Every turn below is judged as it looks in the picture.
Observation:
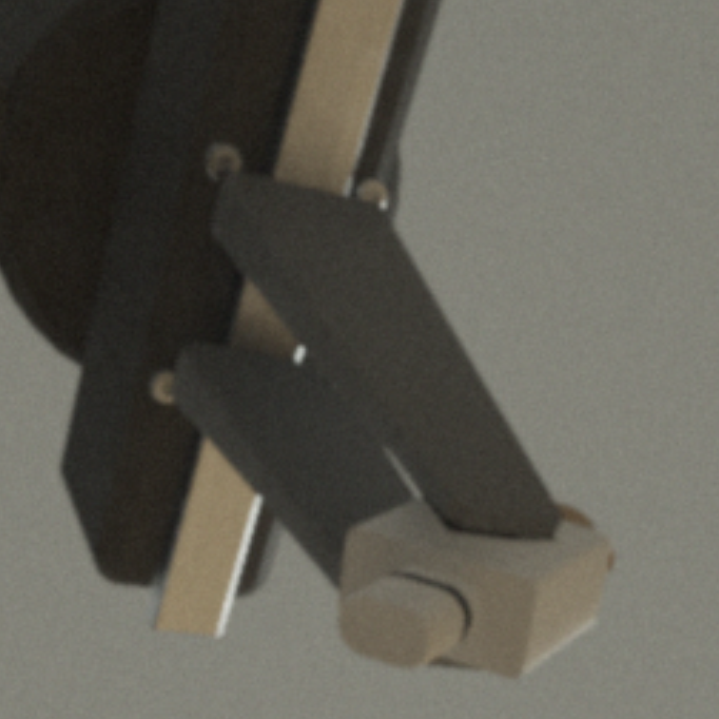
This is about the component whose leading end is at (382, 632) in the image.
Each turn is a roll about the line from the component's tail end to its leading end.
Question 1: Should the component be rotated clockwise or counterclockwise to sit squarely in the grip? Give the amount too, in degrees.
Clockwise, 11.3°

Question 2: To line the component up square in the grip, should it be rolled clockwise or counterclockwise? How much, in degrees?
Clockwise, 11.3°
